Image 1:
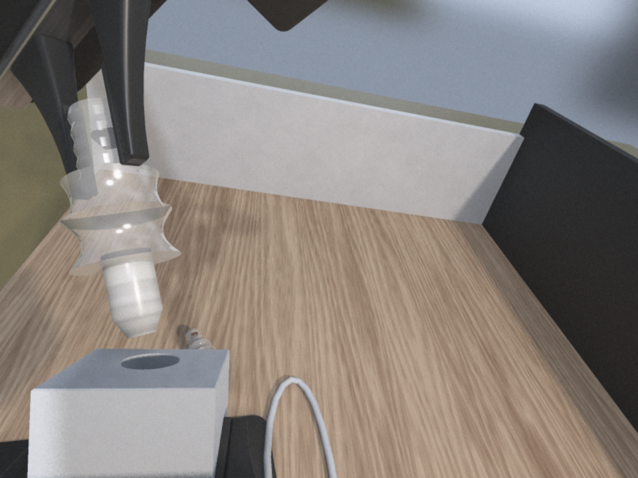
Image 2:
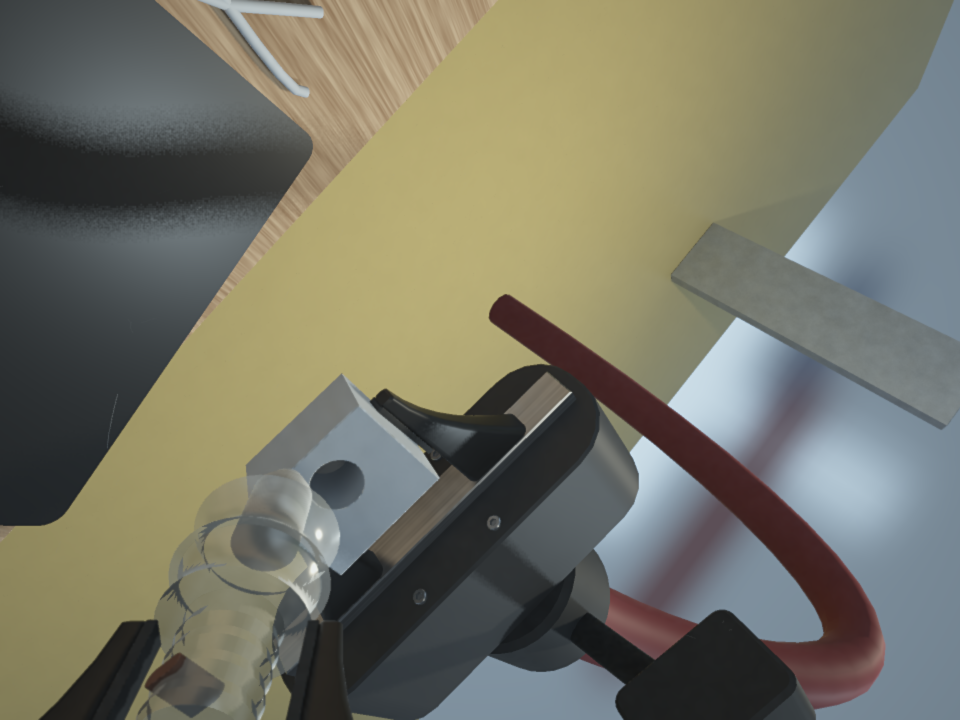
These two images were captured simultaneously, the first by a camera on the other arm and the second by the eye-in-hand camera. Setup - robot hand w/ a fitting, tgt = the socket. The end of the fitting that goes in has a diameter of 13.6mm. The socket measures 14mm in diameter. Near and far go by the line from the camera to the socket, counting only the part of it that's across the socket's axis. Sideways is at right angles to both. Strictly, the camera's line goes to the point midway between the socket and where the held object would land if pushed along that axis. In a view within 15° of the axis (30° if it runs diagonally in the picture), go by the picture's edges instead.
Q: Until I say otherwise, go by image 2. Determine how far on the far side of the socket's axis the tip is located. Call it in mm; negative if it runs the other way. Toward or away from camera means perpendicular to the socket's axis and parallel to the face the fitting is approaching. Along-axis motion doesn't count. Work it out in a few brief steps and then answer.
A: Image 2: tip at (287, 481), socket at (337, 485)
Image 1: tip at (142, 335), socket at (150, 360)
Let g be the gap along the axis, d the offset away from image 2's camera, and s the offset to the right in image 2
s ≈ -11.1 mm
In image 2 it looks -5.1 mm out along the axis: 0.49 g + 0.87 d + 0.06 s = -5.1
In image 1 it looks 7.3 mm out along the axis: 0.96 g - 0.19 d - 0.19 s = 7.3
Solving: g = 4.0 mm, d = -7.3 mm
Answer: -7.3
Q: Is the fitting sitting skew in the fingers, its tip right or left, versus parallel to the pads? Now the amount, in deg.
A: 0°
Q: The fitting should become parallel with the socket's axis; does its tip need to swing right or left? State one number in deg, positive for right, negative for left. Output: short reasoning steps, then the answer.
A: Tip at (287, 481)
50 mm back along its center line: (228, 643)
If it were straight, that would be at (314, 615)
The difference has a component of 92.4 px left
At about 6.39 px/mm, that's 92.4 / 6.39 = 14.5 mm
Its tail end leans asin(14.5 / 50) = 17° that way, so its tip points right
Answer: -17
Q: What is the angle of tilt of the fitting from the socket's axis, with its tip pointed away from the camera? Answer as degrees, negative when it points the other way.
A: -1
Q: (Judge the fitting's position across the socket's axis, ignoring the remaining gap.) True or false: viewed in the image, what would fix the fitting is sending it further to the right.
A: True
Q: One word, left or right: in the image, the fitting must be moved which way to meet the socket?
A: right
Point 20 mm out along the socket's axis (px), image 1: (153, 283)
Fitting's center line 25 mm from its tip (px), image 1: (125, 249)
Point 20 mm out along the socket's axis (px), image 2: (351, 526)
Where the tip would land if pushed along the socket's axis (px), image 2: (286, 474)
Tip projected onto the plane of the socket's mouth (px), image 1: (141, 348)
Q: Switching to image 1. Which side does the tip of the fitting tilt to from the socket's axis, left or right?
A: Right
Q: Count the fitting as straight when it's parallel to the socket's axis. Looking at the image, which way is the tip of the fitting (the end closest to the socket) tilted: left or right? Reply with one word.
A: right
